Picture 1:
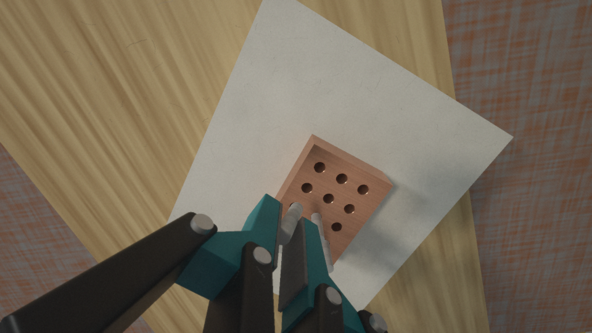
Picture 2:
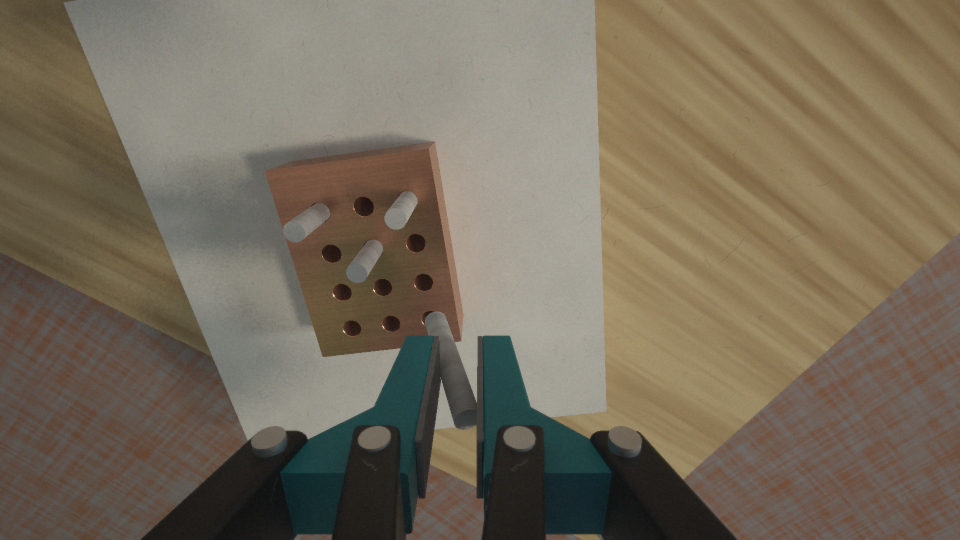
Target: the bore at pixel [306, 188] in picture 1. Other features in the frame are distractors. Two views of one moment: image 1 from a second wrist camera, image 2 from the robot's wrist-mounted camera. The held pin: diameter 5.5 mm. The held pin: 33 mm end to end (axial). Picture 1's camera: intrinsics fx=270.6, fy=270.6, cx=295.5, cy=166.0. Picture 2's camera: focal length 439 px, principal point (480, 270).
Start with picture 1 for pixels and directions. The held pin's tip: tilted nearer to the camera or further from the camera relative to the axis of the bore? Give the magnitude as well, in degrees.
16 deg further
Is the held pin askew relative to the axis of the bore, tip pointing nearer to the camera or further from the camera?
further
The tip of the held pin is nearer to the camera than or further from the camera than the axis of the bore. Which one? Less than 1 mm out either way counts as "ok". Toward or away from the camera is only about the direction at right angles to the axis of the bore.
nearer
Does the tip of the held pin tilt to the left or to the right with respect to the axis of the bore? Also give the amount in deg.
7 deg right
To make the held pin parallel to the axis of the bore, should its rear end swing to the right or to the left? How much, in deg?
7 deg right
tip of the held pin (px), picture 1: (296, 208)
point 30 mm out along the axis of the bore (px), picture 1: (309, 220)
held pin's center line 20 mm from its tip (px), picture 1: (289, 223)
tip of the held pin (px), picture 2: (435, 320)
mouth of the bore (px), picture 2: (423, 282)
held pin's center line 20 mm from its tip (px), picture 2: (452, 373)
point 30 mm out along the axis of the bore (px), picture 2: (409, 331)
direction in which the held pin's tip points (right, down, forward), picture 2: [-0.27, -0.49, 0.83]
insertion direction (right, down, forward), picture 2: [0.00, -0.37, 0.93]
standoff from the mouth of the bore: 25 mm
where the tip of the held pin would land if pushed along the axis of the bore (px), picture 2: (443, 280)
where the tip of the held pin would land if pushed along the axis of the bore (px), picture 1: (296, 182)
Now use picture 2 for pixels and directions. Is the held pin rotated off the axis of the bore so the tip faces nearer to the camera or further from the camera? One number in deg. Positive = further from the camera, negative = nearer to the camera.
-4
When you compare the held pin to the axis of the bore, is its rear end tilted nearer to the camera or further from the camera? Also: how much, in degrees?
4 deg further
